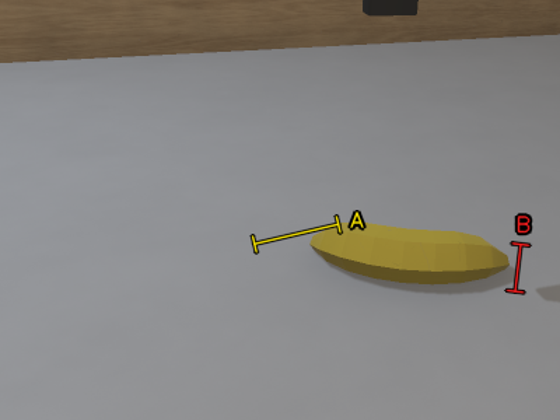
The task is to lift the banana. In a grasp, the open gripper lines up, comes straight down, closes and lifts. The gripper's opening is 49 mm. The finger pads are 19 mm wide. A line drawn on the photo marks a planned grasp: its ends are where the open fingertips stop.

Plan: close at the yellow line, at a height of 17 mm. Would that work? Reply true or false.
false
